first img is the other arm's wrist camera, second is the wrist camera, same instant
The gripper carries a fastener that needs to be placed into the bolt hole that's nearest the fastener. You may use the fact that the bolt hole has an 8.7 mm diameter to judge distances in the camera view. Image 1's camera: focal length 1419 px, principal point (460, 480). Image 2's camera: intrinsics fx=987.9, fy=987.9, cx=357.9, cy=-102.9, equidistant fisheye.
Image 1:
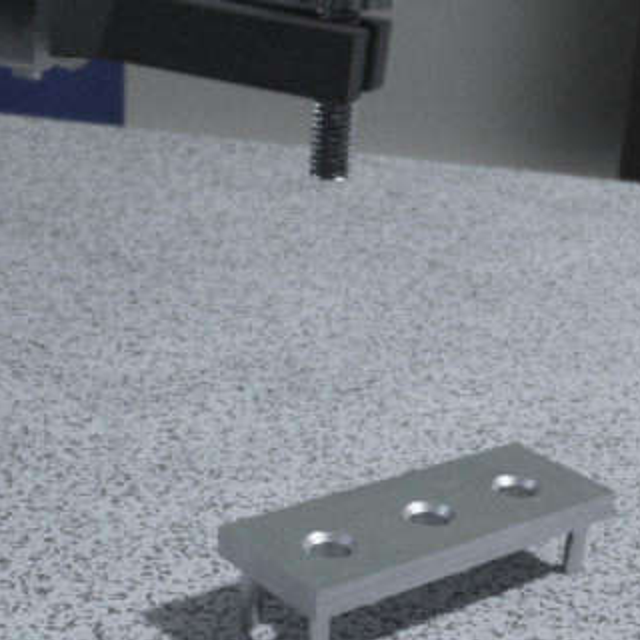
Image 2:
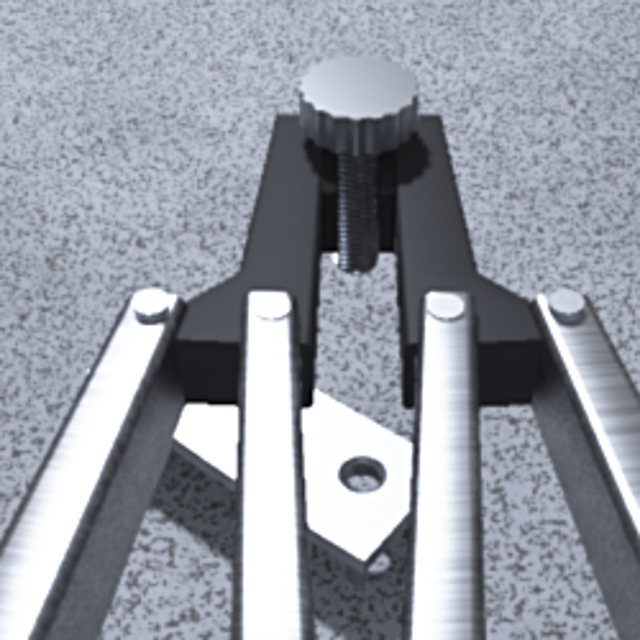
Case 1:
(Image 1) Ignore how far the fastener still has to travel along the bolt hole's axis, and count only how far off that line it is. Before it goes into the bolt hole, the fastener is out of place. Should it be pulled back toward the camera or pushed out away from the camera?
Pulled back
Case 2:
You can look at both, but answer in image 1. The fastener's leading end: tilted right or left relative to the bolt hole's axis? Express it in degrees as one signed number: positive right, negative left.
0
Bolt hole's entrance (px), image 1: (330, 544)
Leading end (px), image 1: (329, 176)
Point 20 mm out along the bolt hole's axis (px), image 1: (336, 456)
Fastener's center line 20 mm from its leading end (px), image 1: (336, 67)
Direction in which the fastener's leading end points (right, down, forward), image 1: [-0.10, 0.91, 0.41]
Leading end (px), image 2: (356, 261)
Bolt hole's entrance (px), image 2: (362, 474)
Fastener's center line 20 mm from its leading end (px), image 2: (357, 174)
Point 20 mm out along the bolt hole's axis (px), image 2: (363, 424)
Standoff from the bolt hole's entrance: 75.5 mm
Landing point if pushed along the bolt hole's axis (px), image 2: (353, 493)
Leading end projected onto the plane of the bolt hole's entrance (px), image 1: (307, 535)
